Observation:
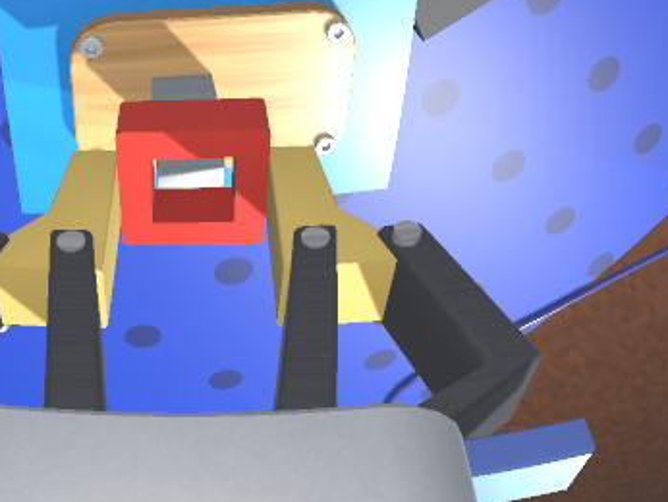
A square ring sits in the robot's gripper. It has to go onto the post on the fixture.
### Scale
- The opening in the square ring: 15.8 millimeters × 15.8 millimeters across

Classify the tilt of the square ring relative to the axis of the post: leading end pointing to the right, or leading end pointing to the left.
right

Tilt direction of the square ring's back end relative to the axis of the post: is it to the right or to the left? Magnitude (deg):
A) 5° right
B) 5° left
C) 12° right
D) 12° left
B

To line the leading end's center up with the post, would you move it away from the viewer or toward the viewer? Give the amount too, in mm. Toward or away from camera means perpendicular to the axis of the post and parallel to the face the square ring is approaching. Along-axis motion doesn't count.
away, 6 mm

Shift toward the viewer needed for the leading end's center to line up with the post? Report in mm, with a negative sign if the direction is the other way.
-6
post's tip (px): (191,162)
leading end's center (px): (193,157)
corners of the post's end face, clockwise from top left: (157,136), (225,132), (223,185), (158,189)
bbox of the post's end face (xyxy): [157, 132, 225, 189]
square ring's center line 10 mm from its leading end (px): (193,189)
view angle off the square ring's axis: 37°
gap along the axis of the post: 6 mm
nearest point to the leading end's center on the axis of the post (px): (194,179)
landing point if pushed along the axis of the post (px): (190,140)
